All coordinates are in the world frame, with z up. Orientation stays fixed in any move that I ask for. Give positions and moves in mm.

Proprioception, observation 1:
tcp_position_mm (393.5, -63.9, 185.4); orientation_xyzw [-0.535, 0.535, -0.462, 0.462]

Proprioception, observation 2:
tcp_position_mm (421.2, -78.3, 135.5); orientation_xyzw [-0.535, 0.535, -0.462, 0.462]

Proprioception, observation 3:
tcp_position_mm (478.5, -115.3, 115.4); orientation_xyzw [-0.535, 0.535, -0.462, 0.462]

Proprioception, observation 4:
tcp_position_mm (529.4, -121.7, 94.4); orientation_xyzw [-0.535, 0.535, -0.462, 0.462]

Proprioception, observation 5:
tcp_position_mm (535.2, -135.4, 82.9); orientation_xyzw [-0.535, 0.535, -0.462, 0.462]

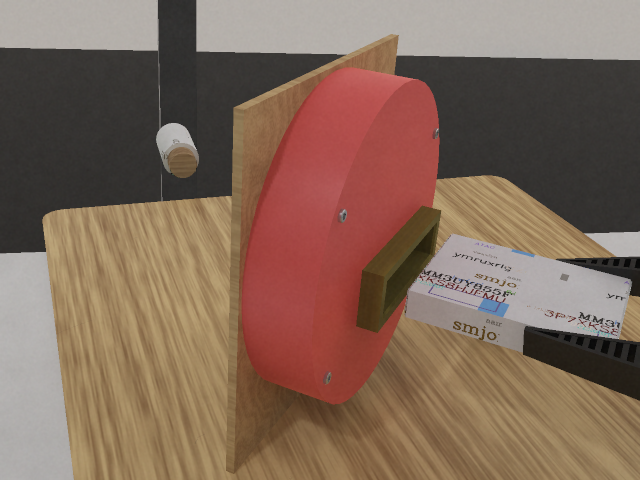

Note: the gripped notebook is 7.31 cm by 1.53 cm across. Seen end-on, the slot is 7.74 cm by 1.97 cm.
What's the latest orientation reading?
[-0.535, 0.535, -0.462, 0.462]

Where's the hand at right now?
(535.2, -135.4, 82.9)

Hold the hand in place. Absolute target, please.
(535.2, -135.4, 82.9)
